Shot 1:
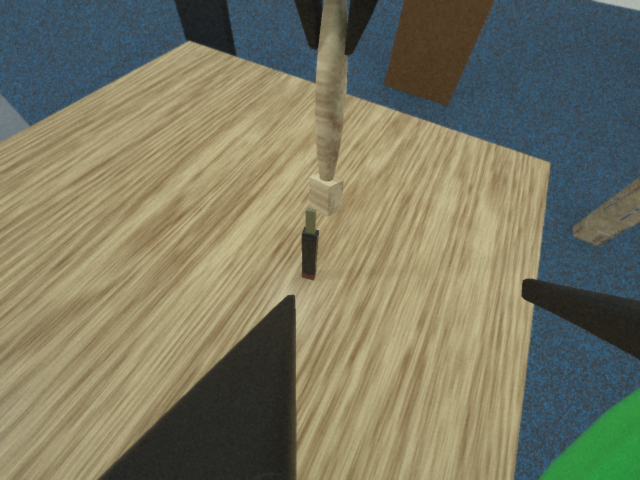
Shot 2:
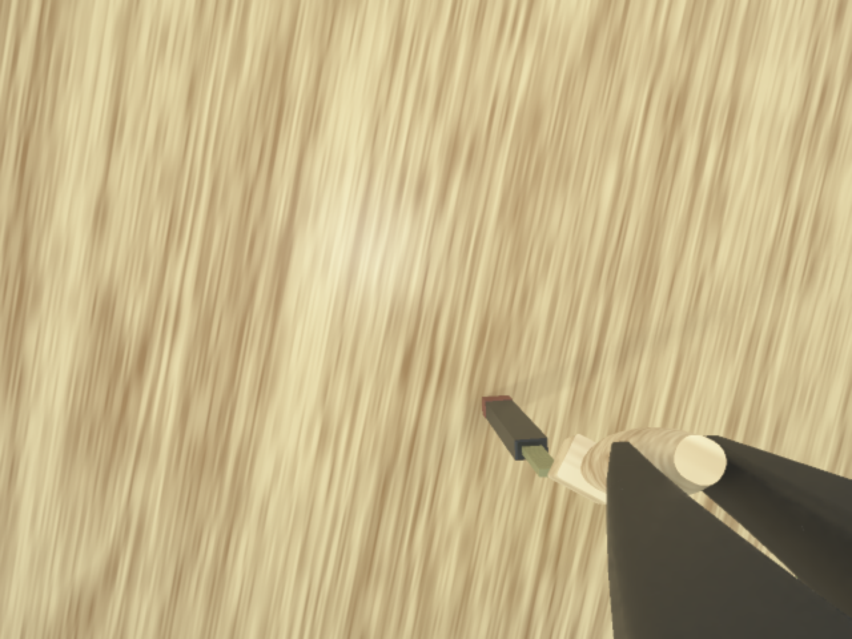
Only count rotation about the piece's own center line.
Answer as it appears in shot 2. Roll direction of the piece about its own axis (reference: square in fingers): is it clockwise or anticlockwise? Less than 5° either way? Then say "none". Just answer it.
clockwise

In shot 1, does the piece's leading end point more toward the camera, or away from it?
away

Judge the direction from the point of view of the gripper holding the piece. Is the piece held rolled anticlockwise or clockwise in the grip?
clockwise
